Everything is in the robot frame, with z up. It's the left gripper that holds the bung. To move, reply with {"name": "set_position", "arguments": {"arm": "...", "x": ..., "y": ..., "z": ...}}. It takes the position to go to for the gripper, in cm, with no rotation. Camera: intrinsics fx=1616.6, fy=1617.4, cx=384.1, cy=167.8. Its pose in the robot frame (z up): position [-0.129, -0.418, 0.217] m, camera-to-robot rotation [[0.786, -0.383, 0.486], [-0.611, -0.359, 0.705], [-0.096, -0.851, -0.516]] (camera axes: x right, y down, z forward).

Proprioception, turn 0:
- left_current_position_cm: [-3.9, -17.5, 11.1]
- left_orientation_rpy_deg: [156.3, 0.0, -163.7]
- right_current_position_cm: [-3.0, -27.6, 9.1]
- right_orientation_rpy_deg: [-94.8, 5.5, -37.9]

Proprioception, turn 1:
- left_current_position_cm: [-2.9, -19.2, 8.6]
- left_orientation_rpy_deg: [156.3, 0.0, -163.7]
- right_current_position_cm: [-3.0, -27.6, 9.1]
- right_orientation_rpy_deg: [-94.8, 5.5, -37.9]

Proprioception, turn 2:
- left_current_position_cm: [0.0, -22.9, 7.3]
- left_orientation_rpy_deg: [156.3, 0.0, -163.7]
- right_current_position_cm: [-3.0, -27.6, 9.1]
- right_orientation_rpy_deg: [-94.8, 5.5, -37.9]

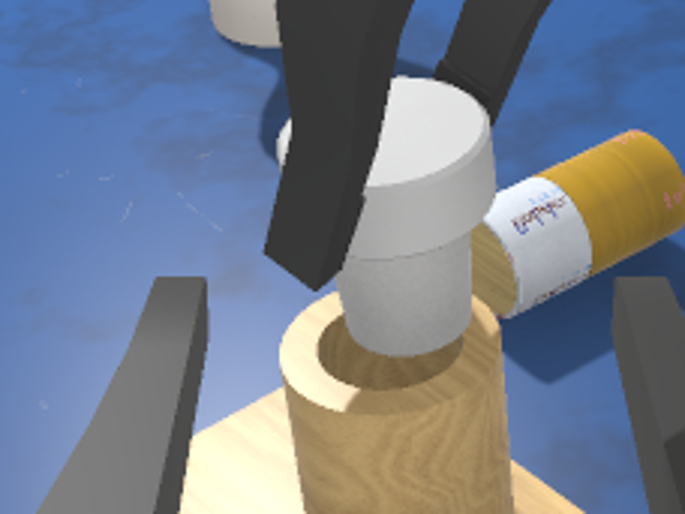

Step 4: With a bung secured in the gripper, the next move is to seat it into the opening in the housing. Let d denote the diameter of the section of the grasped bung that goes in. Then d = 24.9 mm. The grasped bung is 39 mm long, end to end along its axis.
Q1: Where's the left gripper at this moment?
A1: [0.0, -22.9, 7.3]
